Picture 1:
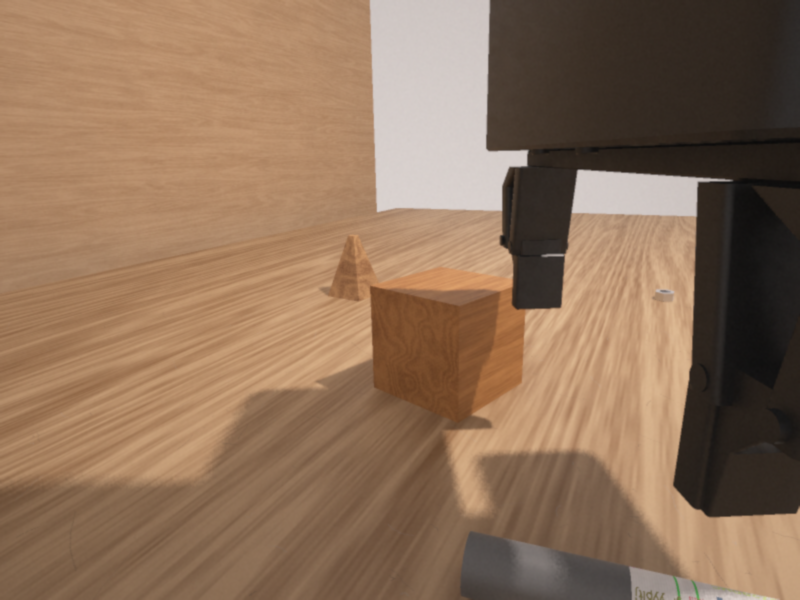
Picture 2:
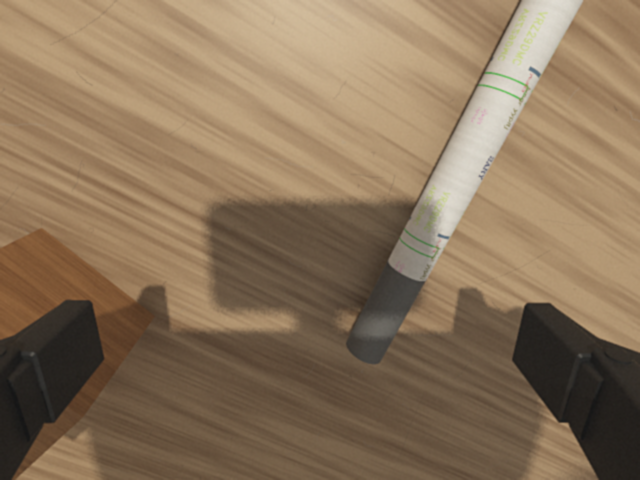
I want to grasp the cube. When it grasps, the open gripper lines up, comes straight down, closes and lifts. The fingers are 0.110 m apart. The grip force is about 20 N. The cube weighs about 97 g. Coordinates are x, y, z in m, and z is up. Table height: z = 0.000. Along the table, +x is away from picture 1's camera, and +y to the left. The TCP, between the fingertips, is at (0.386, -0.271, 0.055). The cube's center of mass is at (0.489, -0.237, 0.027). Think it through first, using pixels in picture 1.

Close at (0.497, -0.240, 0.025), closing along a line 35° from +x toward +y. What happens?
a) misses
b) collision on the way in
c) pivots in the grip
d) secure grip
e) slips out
Open fingertips: (392, 310) and (534, 369)
Their height above the table: 0.025 m
Way in: clear.
The fingers overlap it by 0.029 m from their tips.
Width at the pads: 0.058 m
Once gripped, the pads press on it about 10° from head-on.
Weight: about 97 g
Center of mass: (448, 335), 0.006 m horizontally from the middle of where it's gripped
The pads can hold that.
Answer: d
